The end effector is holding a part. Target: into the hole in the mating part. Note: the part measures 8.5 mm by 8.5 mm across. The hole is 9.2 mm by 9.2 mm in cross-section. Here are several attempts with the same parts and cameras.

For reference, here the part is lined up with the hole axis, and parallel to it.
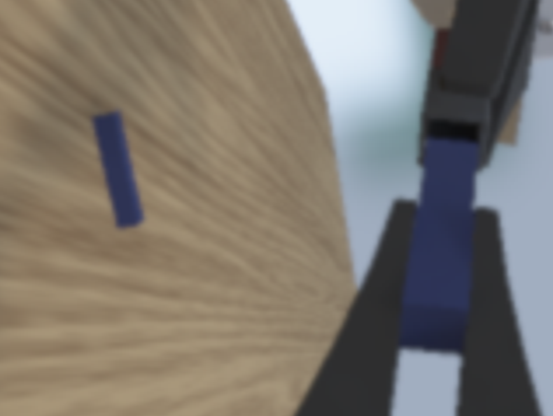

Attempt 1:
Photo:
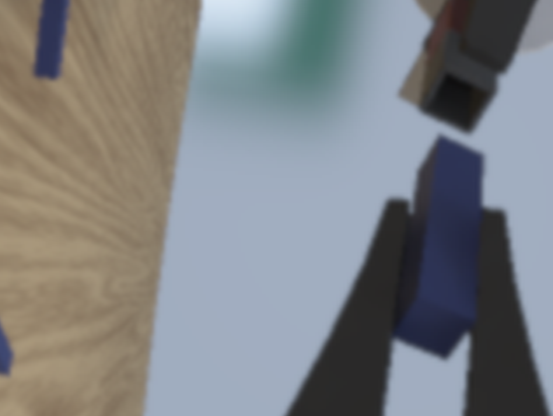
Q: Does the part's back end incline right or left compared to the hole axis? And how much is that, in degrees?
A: 0 deg
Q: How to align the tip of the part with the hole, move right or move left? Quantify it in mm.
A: Right, 0.2 mm
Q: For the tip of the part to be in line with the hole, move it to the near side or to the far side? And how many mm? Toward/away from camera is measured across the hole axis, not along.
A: Far side, 0.1 mm

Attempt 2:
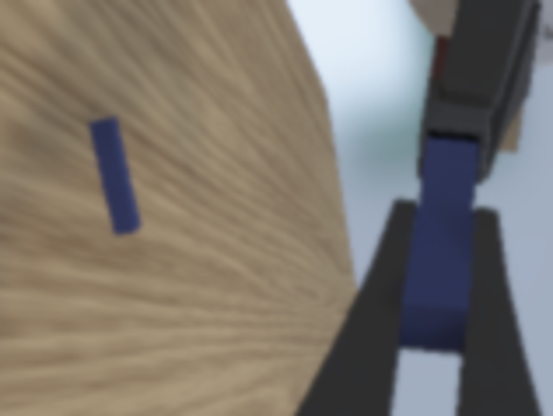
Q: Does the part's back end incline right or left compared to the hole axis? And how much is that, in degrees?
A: 0 deg
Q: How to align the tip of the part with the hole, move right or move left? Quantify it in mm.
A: Right, 0.2 mm
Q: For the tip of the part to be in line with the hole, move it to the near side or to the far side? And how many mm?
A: Near side, 0.1 mm
